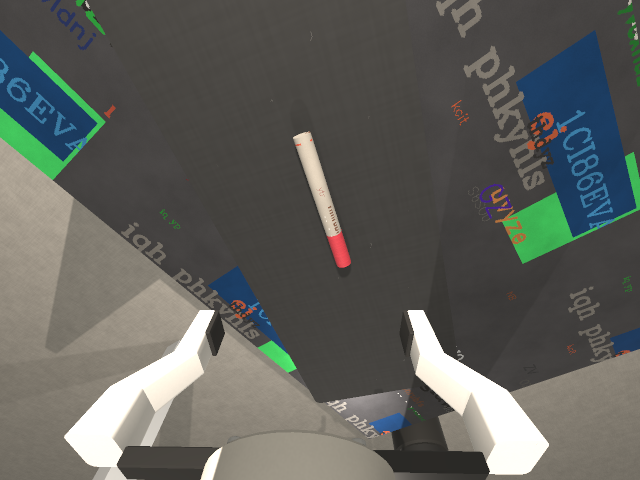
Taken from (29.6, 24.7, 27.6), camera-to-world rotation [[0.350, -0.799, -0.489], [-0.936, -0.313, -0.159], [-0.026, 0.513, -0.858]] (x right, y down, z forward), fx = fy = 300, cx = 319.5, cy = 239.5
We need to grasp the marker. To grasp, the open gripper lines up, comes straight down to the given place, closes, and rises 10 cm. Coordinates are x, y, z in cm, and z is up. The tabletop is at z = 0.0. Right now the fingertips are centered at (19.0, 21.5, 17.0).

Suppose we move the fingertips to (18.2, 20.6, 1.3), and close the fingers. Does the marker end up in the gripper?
No

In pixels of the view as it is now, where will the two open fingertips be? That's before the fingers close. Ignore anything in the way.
(280, 208) and (372, 207)

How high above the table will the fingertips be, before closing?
1.3 cm
